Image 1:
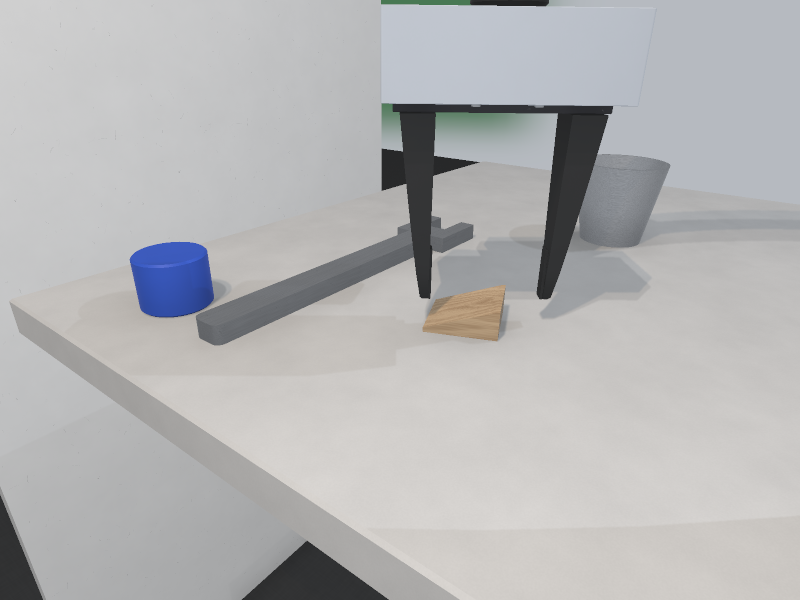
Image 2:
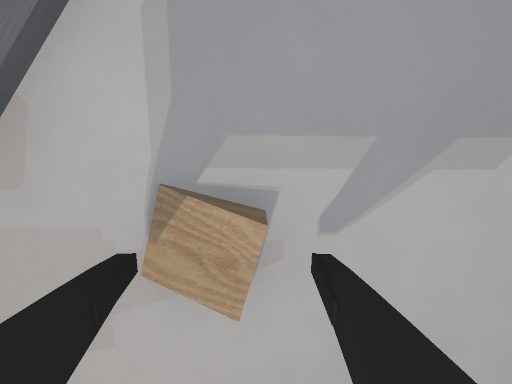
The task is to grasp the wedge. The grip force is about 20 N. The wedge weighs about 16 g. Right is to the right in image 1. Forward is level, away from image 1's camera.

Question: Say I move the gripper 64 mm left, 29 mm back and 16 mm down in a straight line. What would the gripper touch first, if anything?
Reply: The wedge
